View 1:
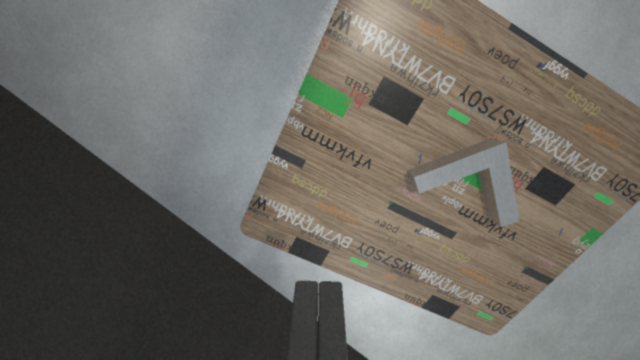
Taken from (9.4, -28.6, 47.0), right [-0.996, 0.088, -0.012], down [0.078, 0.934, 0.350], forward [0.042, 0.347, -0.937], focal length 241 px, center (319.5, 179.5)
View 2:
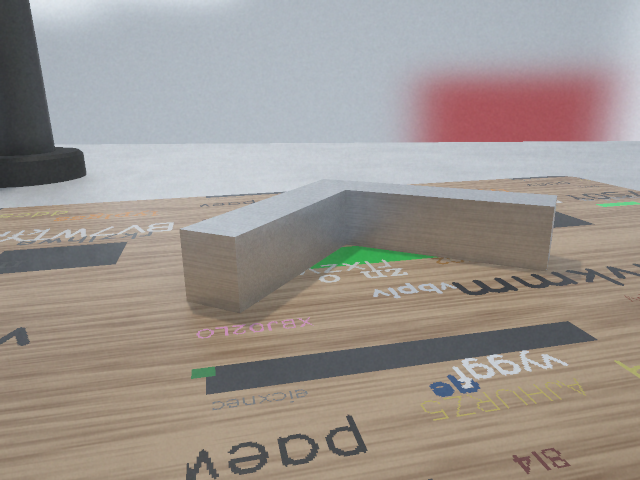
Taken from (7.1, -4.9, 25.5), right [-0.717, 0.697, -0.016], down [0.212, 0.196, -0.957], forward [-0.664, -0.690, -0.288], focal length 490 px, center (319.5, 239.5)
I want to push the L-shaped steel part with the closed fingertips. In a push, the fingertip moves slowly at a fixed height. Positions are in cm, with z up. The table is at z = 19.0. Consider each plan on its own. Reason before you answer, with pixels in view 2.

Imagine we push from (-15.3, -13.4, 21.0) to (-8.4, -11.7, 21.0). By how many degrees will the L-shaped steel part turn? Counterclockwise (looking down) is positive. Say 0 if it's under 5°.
Center of mass: (362, 226)
Path: (546, 194) to (513, 232)
Looking along the push, its line passes 5.9 cm left of the center of mass.
Pushing on the left turns it clockwise.
Answer: -34

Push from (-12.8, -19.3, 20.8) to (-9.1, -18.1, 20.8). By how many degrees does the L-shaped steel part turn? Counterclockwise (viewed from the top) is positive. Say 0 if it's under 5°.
Center of mass: (362, 226)
Path: (404, 189) to (375, 205)
Looking along the push, its line passes 0.1 cm right of the center of mass.
That leaves almost no lever to turn it.
Answer: 0
